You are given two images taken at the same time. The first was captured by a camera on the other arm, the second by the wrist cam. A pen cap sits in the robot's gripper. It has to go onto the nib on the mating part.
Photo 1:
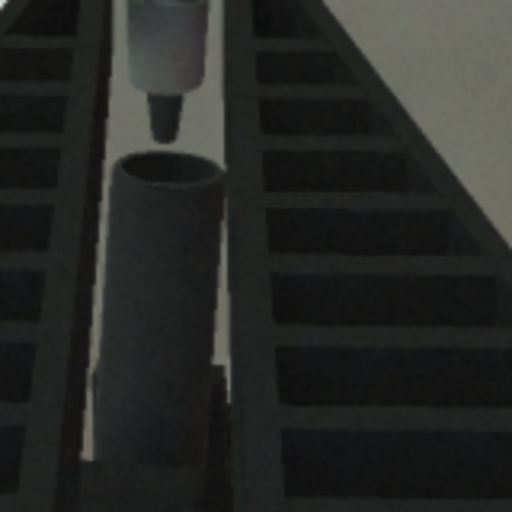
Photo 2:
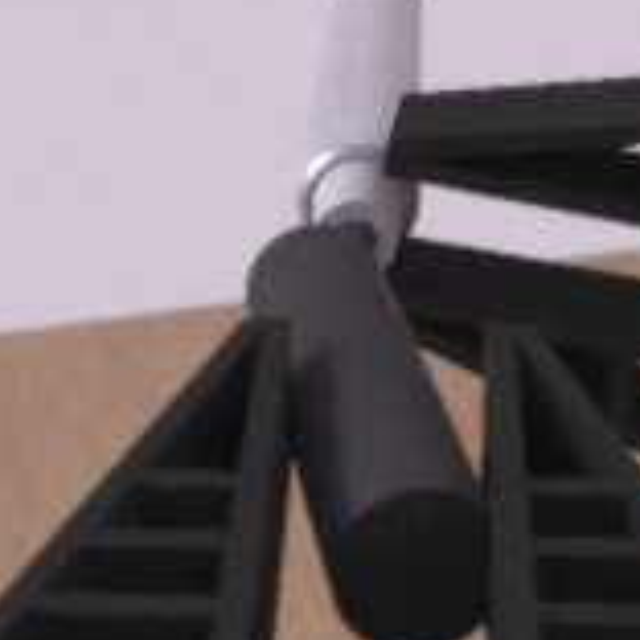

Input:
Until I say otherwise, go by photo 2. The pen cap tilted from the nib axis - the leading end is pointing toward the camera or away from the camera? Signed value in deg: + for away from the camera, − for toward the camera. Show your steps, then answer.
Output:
Leading end at (315, 288)
30 mm back along its center line: (378, 459)
If it were straight, that would be at (293, 468)
The difference has a component of 13.5 px toward the camera
At about 14.8 px/mm, that's 13.5 / 14.8 = 0.9 mm
Its tail end leans asin(0.9 / 30) = 2° that way, so its leading end points away from the camera
So: 2
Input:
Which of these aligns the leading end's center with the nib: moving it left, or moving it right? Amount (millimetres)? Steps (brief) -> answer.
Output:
Leading end at (315, 288), nib at (353, 267)
Gap along the axis ≈ 4.3 mm
Pushed straight on, it lands at (317, 266)
Its miss has a component of 35.7 px left
Scale that way ≈ 13.28 px/mm
Offset = 35.7 / 13.28 = 2.7 mm
So: right, 2.7 mm
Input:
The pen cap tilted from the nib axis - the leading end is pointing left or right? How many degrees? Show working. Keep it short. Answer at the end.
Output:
Leading end at (315, 288)
30 mm back along its center line: (378, 459)
If it were straight, that would be at (293, 468)
The difference has a component of 83.9 px right
At about 16.2 px/mm, that's 83.9 / 16.2 = 5.2 mm
Its tail end leans asin(5.2 / 30) = 10° that way, so its leading end points left
So: left, 10°
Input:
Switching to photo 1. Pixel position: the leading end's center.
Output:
(168, 168)
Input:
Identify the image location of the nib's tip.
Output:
(164, 138)
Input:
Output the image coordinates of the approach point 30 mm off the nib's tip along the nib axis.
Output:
(158, 434)
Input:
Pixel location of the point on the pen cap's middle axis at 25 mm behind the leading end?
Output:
(150, 435)
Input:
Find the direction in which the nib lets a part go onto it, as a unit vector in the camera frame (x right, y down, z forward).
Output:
[0.02, -0.96, -0.29]
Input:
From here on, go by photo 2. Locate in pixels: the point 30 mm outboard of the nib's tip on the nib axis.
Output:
(339, 439)
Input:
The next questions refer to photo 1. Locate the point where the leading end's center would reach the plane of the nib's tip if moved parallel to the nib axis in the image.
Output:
(169, 124)
